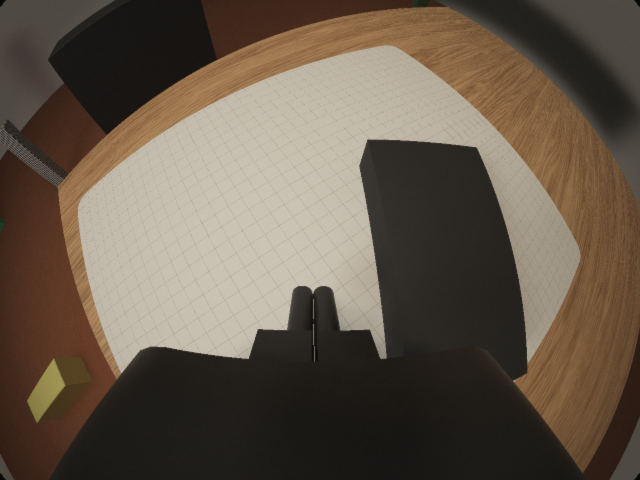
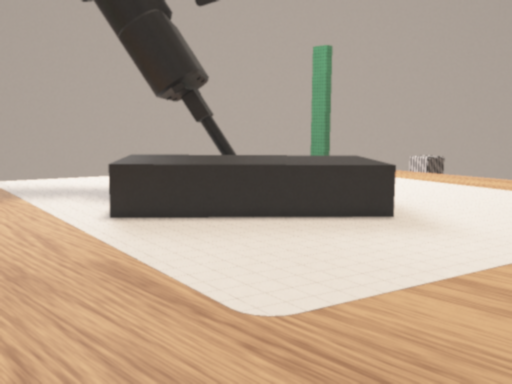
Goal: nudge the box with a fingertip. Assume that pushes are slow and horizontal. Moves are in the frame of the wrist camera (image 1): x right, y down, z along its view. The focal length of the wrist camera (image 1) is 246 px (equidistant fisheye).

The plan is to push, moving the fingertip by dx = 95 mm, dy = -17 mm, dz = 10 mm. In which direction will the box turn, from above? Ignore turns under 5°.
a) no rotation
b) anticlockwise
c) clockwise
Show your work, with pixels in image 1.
The push goes from (312, 294) to (454, 260).
In image 1, it goes mostly right.
The center of mass is at (450, 264). Projected to the push's height, it's at (458, 261).
The push's line passes through the center of mass.
Pushing right, through the center of mass, slides it with almost no turn.
Answer: a

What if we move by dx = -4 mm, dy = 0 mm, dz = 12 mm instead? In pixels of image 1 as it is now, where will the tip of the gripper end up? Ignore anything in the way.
(307, 289)

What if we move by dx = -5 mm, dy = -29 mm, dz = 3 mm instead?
(304, 244)

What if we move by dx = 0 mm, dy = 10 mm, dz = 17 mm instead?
(313, 303)

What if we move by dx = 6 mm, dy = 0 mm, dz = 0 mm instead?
(323, 294)
